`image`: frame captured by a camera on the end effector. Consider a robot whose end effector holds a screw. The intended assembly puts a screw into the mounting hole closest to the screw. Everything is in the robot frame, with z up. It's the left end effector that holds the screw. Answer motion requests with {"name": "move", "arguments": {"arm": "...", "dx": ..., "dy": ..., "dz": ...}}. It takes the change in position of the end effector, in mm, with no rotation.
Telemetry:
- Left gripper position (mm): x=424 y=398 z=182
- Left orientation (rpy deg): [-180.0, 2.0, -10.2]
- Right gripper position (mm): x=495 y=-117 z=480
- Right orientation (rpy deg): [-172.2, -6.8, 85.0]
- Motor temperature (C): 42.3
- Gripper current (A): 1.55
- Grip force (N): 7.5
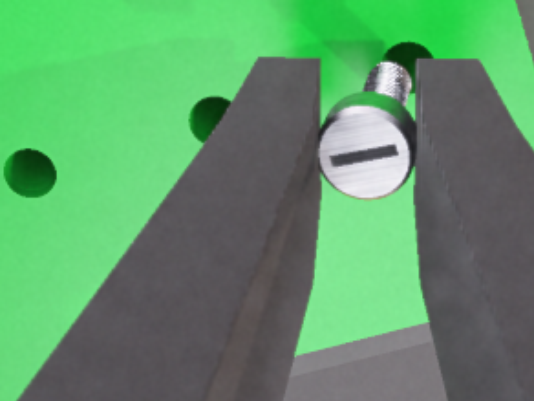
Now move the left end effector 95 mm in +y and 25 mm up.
{"name": "move", "arguments": {"arm": "left", "dx": 0, "dy": 95, "dz": 25}}
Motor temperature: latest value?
42.3 C
